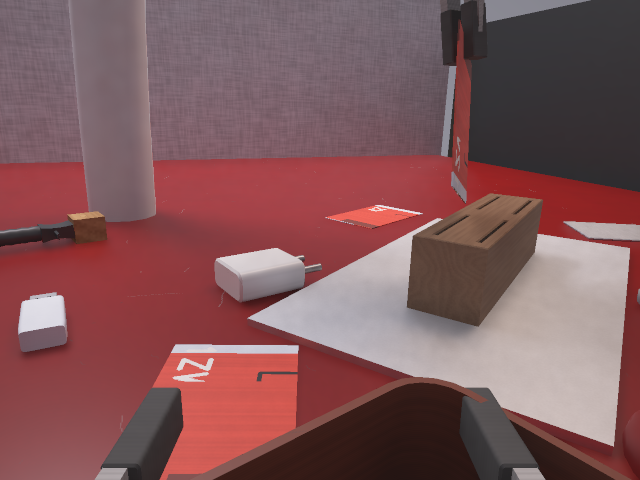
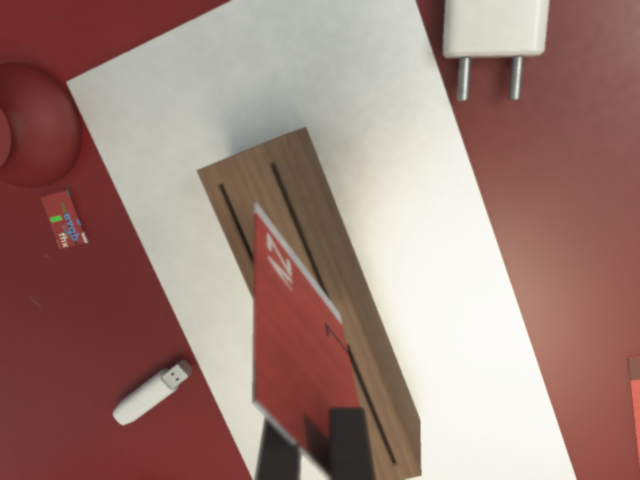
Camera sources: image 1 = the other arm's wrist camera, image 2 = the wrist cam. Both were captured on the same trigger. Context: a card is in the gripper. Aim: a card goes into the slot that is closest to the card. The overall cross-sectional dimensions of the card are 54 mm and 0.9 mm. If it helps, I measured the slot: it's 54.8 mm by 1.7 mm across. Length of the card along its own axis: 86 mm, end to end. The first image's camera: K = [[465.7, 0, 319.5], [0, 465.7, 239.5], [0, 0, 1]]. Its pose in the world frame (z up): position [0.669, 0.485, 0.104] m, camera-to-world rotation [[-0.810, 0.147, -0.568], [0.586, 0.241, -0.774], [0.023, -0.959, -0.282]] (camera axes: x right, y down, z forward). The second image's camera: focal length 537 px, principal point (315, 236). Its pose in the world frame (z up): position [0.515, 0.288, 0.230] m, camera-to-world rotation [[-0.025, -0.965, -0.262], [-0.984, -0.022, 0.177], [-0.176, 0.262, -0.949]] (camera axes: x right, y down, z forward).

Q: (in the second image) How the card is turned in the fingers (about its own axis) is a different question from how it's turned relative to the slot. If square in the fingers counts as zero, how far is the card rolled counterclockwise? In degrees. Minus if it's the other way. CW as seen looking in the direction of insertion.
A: 31
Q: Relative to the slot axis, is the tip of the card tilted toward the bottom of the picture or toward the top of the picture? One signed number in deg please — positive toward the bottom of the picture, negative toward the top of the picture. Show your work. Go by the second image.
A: Tip at (299, 261)
50 mm back along its center line: (312, 360)
If it were straight, that would be at (259, 321)
The difference has a component of 40.5 px toward the bottom of the picture
At about 3.5 px/mm, that's 40.5 / 3.5 = 11.6 mm
Its tail end leans asin(11.6 / 50) = 13° that way, so its tip points toward the top of the picture
=> -13
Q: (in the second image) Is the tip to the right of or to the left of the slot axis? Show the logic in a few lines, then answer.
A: Tip at (299, 261), slot at (300, 233)
Gap along the axis ≈ 14.4 mm
Pushed straight in, it lands at (307, 249)
Its miss has a component of 7.4 px right
Scale that way ≈ 2.66 px/mm
Offset = 7.4 / 2.66 = 2.8 mm
=> right
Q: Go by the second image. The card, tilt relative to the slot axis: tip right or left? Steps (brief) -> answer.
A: Tip at (299, 261)
50 mm back along its center line: (312, 360)
If it were straight, that would be at (259, 321)
The difference has a component of 49.6 px right
At about 3.76 px/mm, that's 49.6 / 3.76 = 13.2 mm
Its tail end leans asin(13.2 / 50) = 15° that way, so its tip points left
=> left
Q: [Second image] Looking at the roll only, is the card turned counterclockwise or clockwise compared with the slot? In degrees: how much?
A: counterclockwise, 9 degrees
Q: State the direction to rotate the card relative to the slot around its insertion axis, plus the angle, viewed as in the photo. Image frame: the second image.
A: clockwise, 9°
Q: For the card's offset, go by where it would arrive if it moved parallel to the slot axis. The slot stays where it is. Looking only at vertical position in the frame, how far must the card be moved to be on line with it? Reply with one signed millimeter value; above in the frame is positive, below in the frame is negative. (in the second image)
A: +6.0 mm
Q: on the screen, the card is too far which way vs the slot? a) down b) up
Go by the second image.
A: a
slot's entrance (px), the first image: (453, 223)
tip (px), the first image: (459, 195)
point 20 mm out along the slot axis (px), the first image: (457, 187)
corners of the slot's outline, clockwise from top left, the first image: (434, 233), (466, 214), (469, 215), (437, 234)
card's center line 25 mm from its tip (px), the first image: (461, 151)
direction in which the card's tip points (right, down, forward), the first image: [-0.06, 1.00, -0.07]
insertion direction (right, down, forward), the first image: [-0.02, 0.96, 0.28]
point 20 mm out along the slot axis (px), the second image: (287, 249)
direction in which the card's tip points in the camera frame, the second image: [-0.09, -0.48, 0.87]
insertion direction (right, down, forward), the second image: [0.18, -0.26, 0.95]
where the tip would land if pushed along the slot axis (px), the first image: (456, 221)
